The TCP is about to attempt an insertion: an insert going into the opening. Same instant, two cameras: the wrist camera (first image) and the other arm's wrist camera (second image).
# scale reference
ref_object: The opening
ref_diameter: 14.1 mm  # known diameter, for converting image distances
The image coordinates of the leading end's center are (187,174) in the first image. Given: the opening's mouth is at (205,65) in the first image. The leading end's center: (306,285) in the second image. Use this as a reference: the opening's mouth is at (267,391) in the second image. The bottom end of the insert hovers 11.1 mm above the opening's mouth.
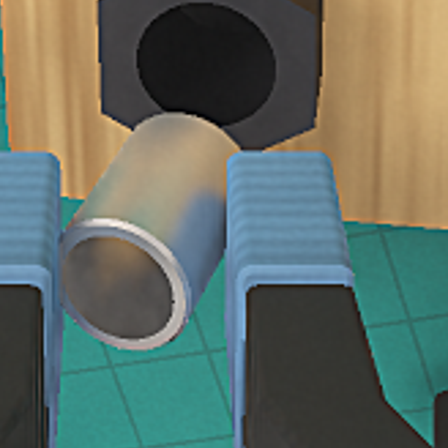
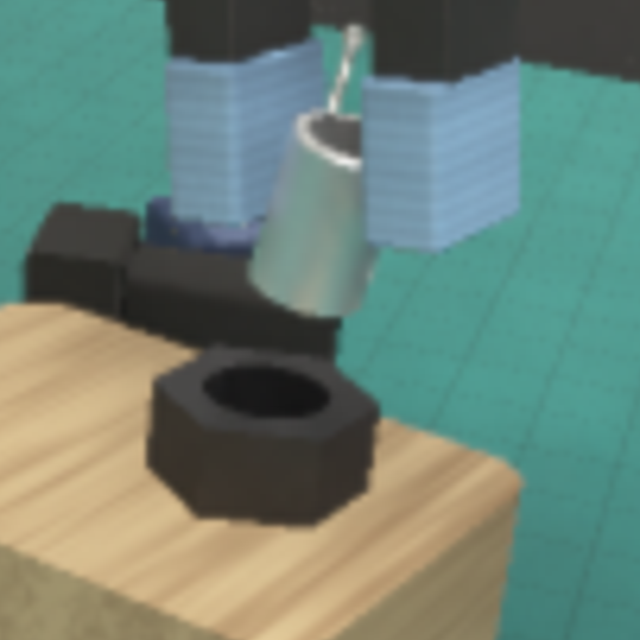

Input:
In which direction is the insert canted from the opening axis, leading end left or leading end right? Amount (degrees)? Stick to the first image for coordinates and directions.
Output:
11° right
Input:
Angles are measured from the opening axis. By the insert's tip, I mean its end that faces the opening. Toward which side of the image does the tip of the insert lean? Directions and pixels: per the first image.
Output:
Right
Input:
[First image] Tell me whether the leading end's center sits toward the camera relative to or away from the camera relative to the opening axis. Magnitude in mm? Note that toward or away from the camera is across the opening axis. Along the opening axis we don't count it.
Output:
5 mm away
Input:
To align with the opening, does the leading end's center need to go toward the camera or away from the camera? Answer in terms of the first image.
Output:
Toward
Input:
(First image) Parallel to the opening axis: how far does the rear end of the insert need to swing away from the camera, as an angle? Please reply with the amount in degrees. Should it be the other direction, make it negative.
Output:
-3
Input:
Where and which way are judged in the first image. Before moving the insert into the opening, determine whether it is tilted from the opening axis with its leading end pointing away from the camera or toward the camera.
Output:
Toward
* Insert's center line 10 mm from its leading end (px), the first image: (150,234)
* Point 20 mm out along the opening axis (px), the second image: (286,219)
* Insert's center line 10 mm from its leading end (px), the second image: (332,205)
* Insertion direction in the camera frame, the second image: [-0.11, 0.90, 0.41]
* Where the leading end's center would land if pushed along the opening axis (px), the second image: (295,377)
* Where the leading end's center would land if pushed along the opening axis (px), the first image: (202,112)
